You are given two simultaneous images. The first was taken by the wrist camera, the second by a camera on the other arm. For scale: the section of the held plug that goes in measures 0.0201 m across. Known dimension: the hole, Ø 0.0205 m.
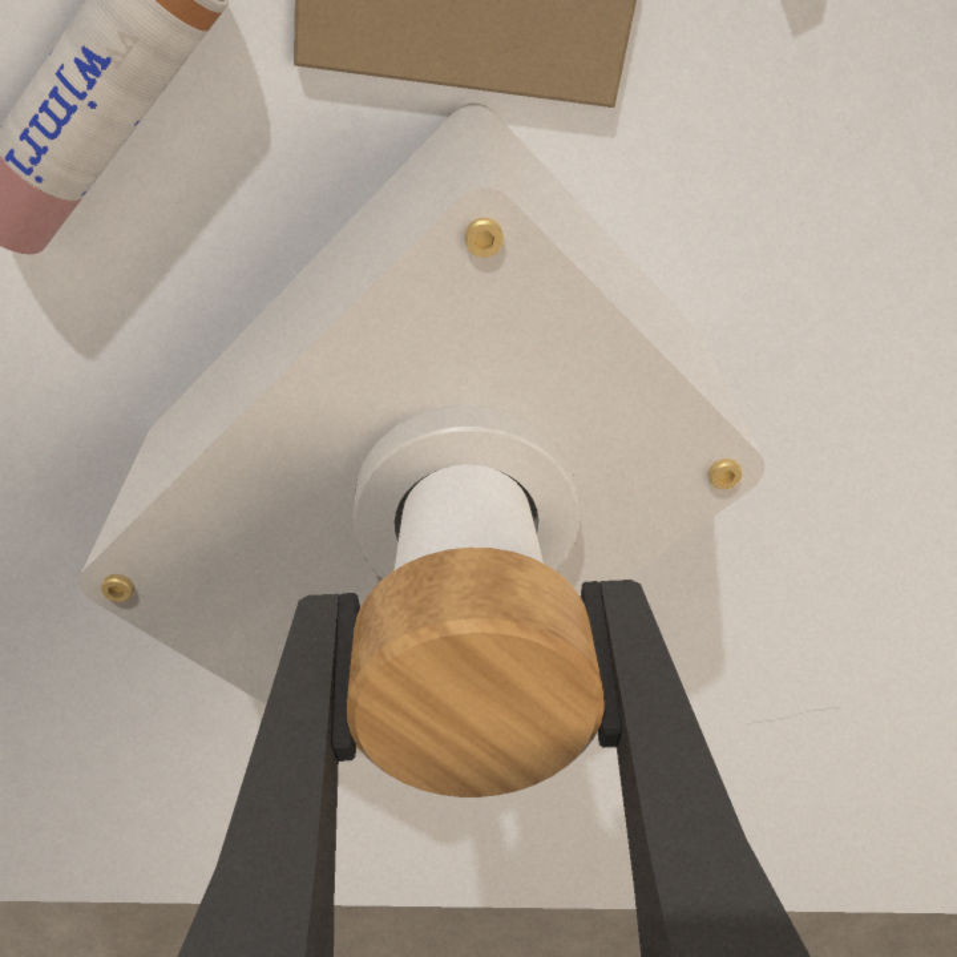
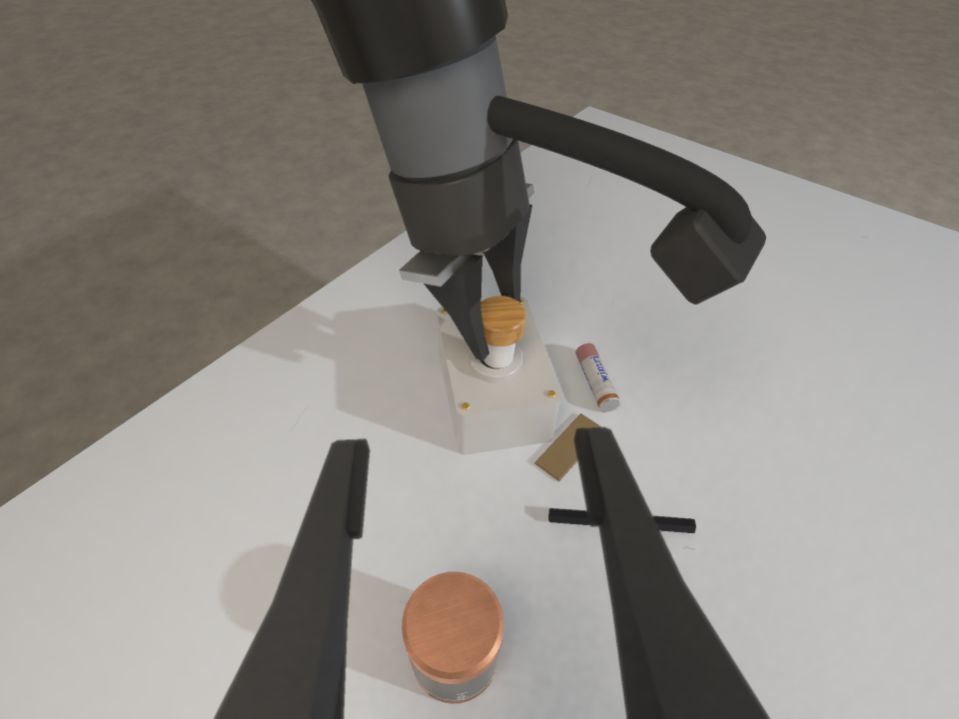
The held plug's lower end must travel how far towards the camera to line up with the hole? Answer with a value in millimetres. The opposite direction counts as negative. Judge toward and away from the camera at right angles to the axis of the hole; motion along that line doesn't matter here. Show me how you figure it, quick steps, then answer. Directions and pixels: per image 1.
Image 1: tip at (466, 517), hole at (466, 525)
Image 2: tip at (497, 356), hole at (495, 355)
Let g be the gap along the axis, d the offset away from image 1's camera, and s the offset to the right in image 1
s ≈ 0.0 mm
In image 1 it looks -1.0 mm out along the axis: 0.61 g + 0.79 d = -1.0
In image 2 it looks 1.3 mm across the axis (right is positive): -0.88 d - 0.48 s = 1.3
Solving: g = 0.3 mm, d = -1.5 mm
So: -1.5
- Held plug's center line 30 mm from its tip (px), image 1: (474, 674)
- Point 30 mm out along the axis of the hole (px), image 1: (472, 682)
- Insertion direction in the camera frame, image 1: [-0.03, -0.57, 0.82]
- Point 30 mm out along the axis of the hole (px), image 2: (497, 320)
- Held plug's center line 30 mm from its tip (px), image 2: (499, 321)
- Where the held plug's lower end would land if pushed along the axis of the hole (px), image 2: (497, 356)
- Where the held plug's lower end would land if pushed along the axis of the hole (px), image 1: (466, 516)
